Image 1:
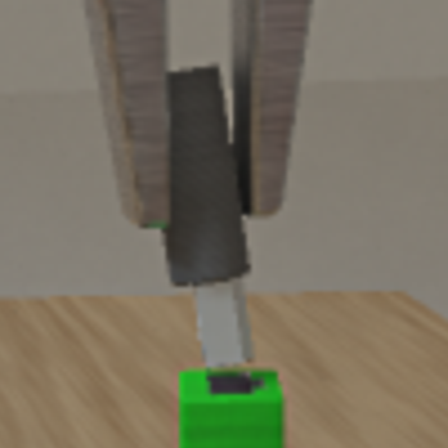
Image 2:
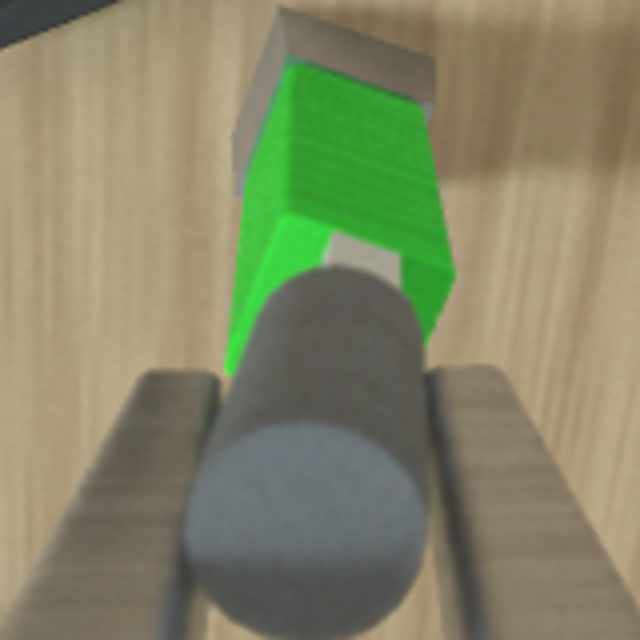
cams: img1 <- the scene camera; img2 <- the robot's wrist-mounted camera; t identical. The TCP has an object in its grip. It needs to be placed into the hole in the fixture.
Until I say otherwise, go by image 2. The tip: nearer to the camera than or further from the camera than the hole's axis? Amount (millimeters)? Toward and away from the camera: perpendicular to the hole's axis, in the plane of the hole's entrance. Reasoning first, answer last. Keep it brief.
Image 2: tip at (345, 299), hole at (339, 324)
Image 1: tip at (223, 362), hole at (229, 384)
Let g be the gap along the axis, d the offset away from image 2's camera, and s the offset to the right in image 2
s ≈ 0.7 mm
In image 2 it looks -2.3 mm out along the axis: 0.47 g + 0.88 d = -2.3
In image 1 it looks 3.8 mm out along the axis: 0.96 g - 0.27 d + 0.13 s = 3.8
Solving: g = 2.7 mm, d = -4.1 mm
So: nearer, 4.1 mm

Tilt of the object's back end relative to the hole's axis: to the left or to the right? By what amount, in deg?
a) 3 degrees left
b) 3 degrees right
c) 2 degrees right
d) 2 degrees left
a

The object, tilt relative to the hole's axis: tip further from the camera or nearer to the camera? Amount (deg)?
further, 12 degrees

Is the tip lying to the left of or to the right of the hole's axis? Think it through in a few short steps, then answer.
Tip at (345, 299), hole at (339, 324)
Gap along the axis ≈ 2.8 mm
Pushed straight in, it lands at (345, 285)
Its miss has a component of 6.9 px to the right
Scale that way ≈ 10.53 px/mm
Offset = 6.9 / 10.53 = 0.7 mm
So: right

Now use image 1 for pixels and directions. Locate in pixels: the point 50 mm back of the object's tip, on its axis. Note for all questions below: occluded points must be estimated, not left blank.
(181, 84)

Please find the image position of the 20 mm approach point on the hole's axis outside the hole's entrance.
(228, 274)

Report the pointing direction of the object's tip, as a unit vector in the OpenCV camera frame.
[0.15, 0.99, 0.06]

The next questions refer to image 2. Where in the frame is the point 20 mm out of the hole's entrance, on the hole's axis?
(343, 435)

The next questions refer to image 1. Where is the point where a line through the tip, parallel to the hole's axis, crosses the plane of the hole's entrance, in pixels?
(223, 377)
